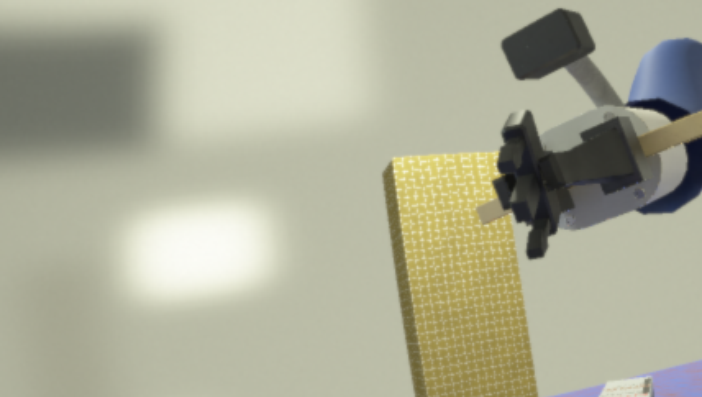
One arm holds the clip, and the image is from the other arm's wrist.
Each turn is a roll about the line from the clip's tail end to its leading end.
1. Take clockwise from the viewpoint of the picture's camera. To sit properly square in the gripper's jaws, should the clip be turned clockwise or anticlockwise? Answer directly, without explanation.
anticlockwise
